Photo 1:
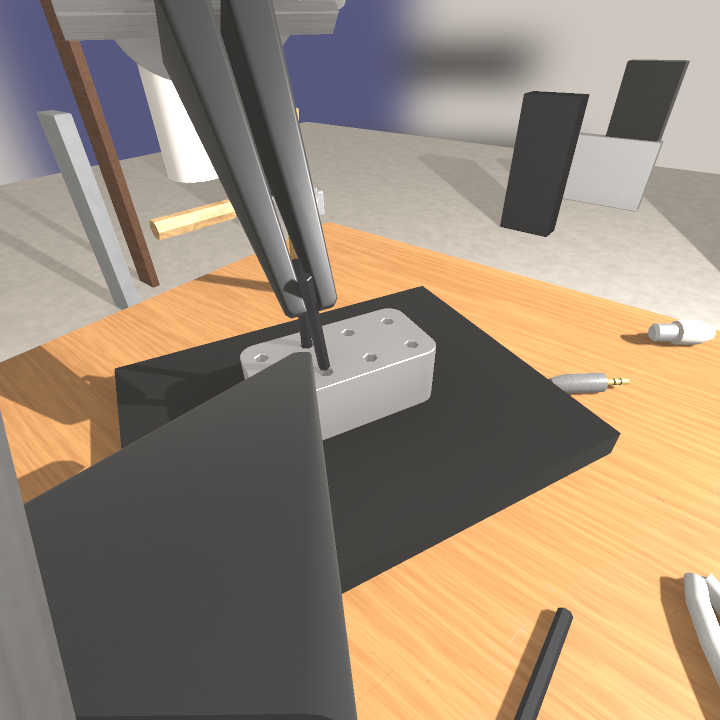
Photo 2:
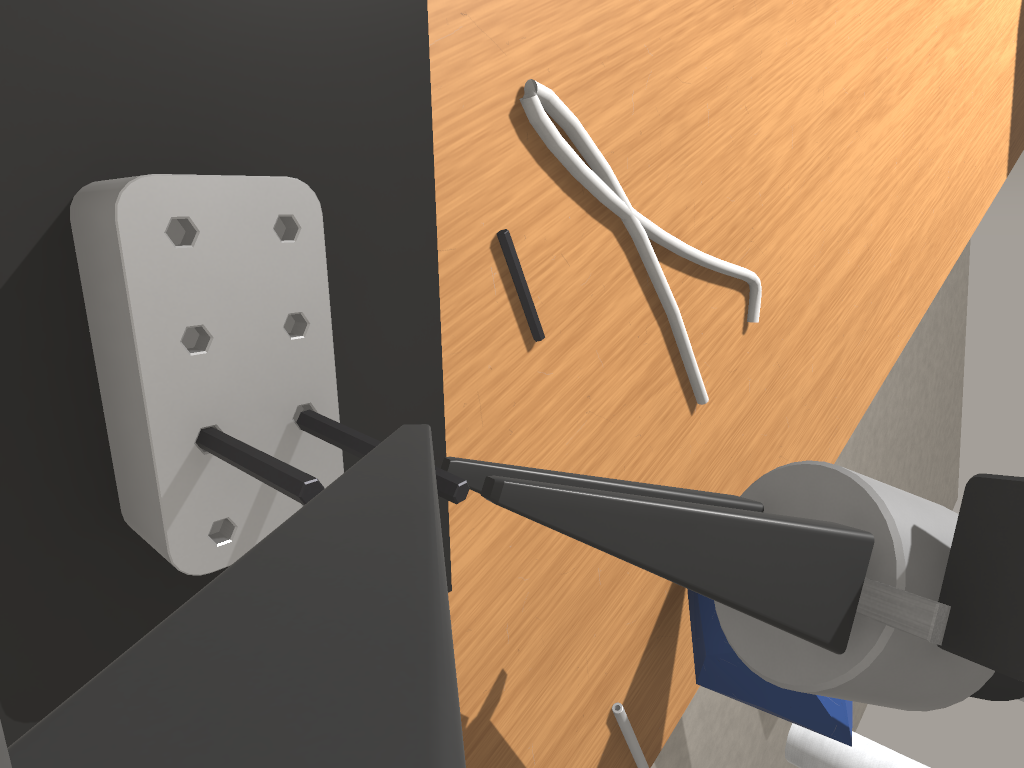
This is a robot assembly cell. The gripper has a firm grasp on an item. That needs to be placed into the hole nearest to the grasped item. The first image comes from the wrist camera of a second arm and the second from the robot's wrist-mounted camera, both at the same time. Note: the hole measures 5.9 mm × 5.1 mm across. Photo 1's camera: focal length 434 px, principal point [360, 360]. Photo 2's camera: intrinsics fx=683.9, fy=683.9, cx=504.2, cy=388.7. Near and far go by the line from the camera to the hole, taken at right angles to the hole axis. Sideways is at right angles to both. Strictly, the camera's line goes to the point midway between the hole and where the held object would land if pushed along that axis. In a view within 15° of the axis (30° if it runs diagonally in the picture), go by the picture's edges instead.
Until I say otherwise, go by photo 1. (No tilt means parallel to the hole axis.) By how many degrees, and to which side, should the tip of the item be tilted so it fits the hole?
5.0° to the left

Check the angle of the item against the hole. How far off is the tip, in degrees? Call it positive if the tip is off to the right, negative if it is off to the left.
+5.0°

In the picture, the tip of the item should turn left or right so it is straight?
left

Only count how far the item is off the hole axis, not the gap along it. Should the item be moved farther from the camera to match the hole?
No

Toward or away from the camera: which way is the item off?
Away from the camera

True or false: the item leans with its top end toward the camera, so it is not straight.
True

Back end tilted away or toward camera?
toward

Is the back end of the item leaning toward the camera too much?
Yes
